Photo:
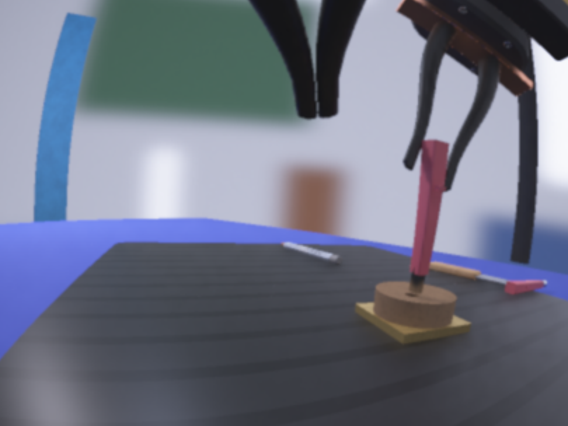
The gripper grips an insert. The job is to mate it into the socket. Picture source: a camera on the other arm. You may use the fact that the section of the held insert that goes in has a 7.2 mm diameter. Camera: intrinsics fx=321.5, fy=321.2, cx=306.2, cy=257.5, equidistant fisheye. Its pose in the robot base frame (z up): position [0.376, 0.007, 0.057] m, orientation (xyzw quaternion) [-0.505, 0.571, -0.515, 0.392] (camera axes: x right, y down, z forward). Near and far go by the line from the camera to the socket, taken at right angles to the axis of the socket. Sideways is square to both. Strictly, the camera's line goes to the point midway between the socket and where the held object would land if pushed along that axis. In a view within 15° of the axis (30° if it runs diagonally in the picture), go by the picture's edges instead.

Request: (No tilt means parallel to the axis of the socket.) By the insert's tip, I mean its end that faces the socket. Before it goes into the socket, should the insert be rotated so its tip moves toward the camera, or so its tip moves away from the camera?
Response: It should be rotated so its tip moves toward the camera.
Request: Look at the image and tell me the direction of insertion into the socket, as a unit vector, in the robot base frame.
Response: [0.00, 0.00, -1.00]
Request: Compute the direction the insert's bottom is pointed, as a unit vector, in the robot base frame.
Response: [0.07, 0.00, -1.00]
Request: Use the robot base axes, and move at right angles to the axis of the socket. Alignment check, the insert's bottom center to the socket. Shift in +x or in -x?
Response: +x
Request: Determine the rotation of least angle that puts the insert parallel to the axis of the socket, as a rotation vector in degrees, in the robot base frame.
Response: [0, 4, 0]
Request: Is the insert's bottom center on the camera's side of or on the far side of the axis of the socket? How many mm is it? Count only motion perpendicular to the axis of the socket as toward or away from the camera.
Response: Unclear from this view: somewhere between 7.0 mm to the camera's side and 6.0 mm to the far side. I'd look again from closer, or from another side.
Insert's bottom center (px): (415, 291)
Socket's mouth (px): (412, 294)
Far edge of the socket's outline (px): (412, 293)
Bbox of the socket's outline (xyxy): [405, 292, 419, 296]
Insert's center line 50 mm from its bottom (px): (430, 190)
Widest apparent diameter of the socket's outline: 14 px
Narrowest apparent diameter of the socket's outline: 3 px
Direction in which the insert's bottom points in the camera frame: [-0.09, 0.97, 0.23]
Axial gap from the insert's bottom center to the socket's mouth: 2.9 mm
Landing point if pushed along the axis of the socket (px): (414, 296)
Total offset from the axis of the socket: 3.3 mm
